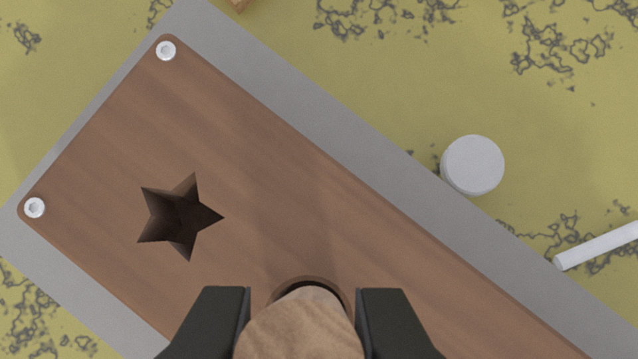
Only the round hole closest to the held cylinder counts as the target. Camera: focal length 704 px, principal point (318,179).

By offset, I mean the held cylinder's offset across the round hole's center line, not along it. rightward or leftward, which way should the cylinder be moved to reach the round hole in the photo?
leftward
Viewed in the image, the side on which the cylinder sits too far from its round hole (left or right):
Right
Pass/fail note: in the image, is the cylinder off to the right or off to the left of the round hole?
Off to the right
